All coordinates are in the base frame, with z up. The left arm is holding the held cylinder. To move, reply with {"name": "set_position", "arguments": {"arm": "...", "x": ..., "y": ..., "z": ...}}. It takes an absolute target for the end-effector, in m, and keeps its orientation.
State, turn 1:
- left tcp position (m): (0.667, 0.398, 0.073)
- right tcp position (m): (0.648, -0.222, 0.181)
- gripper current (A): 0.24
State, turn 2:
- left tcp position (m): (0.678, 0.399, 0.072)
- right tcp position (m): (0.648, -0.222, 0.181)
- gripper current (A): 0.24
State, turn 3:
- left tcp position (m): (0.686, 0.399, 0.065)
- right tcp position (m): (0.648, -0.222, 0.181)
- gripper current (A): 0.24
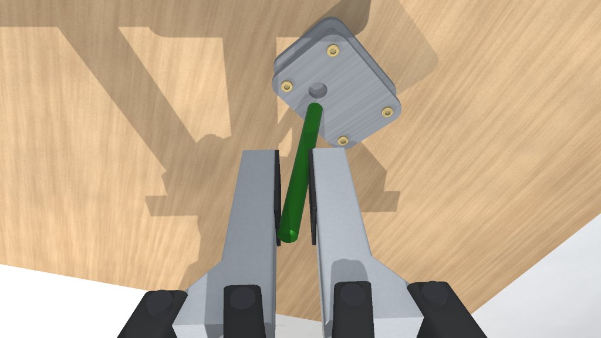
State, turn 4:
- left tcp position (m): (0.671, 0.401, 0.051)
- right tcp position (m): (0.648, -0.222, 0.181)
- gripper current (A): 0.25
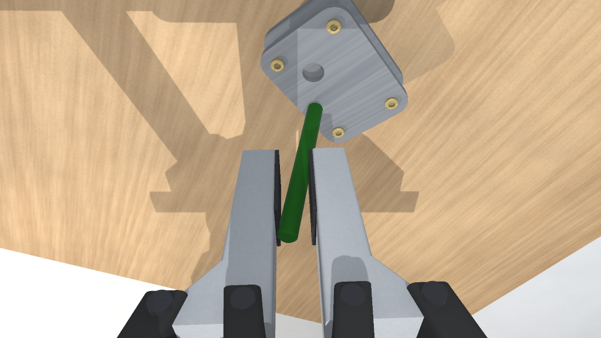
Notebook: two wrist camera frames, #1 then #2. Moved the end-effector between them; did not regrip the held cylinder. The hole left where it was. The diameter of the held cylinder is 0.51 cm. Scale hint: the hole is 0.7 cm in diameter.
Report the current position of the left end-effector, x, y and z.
(0.671, 0.401, 0.051)
